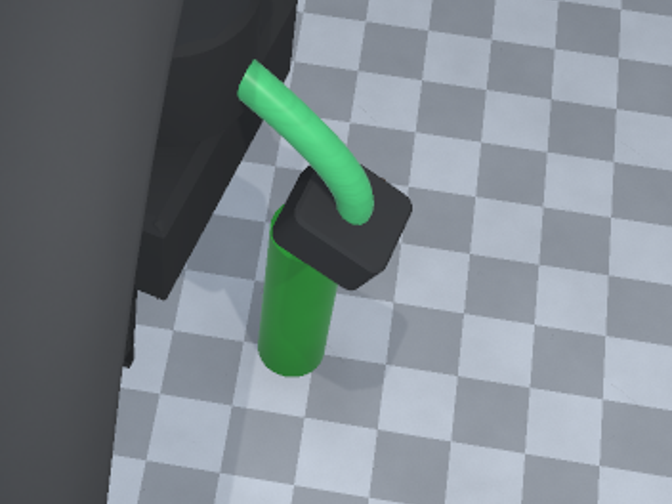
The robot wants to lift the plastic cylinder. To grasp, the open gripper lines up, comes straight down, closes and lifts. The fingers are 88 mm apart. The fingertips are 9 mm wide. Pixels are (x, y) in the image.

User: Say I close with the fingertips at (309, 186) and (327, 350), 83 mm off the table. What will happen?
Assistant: It's held firmly, and lifts cleanly.
